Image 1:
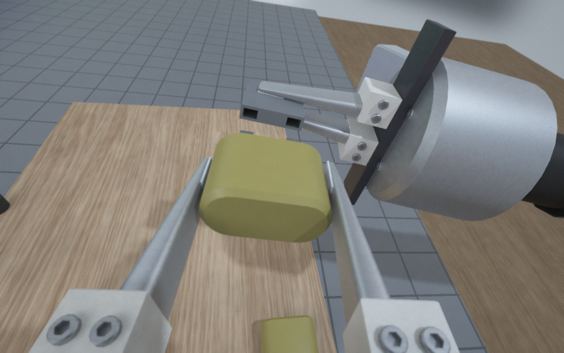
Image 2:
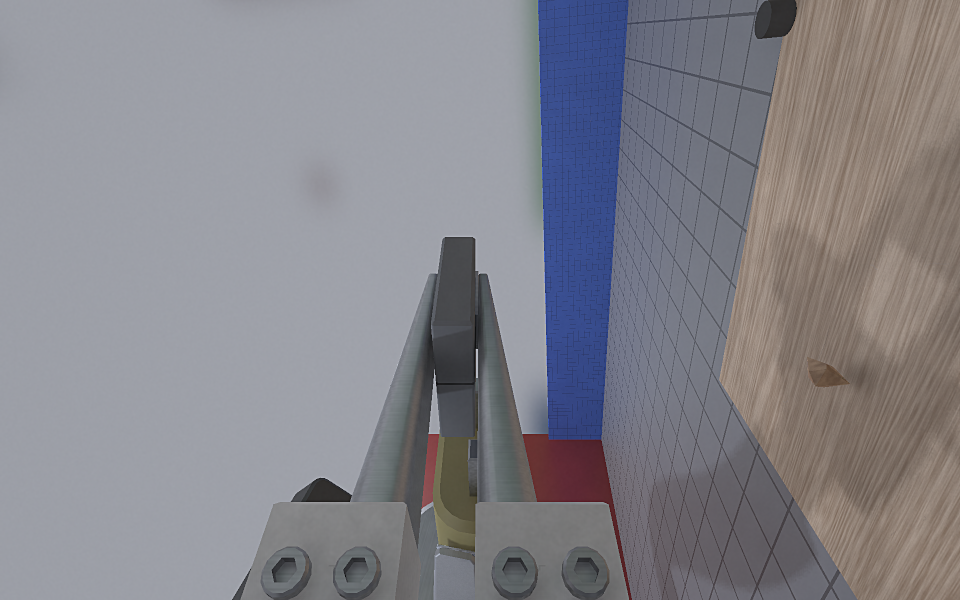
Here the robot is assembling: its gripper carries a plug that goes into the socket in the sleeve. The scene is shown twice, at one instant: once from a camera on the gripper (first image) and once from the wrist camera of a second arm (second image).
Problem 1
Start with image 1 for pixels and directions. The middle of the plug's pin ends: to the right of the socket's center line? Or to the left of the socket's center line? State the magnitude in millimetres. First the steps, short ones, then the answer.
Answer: Tip at (269, 137), socket at (272, 118)
Gap along the axis ≈ 11.7 mm
Pushed straight in, it lands at (270, 125)
Its miss has a component of 0.4 px left
Scale that way ≈ 1.98 px/mm
Offset = 0.4 / 1.98 = 0.2 mm
Answer: 0.2 mm left
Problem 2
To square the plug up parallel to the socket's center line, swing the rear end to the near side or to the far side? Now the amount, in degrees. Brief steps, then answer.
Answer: If it were straight, the plug would be seen about 32° from end-on
It's seen about 34° from end-on
Its rear end leans 34 - 32 = 2° to the far side, so its tip points to the near side
Answer: 2° to the near side
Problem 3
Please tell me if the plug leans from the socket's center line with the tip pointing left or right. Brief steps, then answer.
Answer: Tip at (269, 137)
50 mm back along its center line: (267, 221)
If it were straight, that would be at (261, 219)
The difference has a component of 5.9 px right
At about 3.0 px/mm, that's 5.9 / 3.0 = 2.0 mm
Its rear end leans asin(2.0 / 50) = 2° that way, so its tip points left
Answer: Left
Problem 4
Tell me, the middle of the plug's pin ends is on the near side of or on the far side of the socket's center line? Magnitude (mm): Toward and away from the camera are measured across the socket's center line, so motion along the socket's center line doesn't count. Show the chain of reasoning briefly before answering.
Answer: Image 1: tip at (269, 137), socket at (272, 118)
Image 2: tip at (477, 414), socket at (460, 383)
Let g be the gap along the axis, d the offset away from image 1's camera, and s the offset to the right in image 1
s ≈ -0.2 mm
In image 1 it looks 9.2 mm out along the axis: 0.47 g + 0.88 d = 9.2
In image 2 it looks 8.3 mm out along the axis: 0.68 g + 0.13 d + 0.73 s = 8.3
Solving: g = 11.6 mm, d = 4.3 mm
Answer: 4.3 mm to the far side
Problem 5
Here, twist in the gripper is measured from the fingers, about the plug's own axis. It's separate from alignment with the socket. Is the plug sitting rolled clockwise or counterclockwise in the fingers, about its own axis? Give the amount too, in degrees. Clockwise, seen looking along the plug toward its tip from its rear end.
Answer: 10° clockwise
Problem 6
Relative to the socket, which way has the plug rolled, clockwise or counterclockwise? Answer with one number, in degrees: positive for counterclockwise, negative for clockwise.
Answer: 1
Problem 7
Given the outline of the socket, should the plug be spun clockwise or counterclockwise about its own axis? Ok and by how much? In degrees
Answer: 1° clockwise
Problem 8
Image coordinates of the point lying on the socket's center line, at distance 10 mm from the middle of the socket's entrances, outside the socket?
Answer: (270, 128)
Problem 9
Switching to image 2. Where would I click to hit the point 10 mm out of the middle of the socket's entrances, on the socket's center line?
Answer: (461, 409)
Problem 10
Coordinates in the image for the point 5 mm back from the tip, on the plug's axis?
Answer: (477, 426)
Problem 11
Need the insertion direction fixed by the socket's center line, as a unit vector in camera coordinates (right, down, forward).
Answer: [0.00, -0.80, -0.60]
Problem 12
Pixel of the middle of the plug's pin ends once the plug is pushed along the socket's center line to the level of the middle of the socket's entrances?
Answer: (476, 384)
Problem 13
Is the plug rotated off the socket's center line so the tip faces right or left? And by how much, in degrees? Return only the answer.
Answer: 1° left
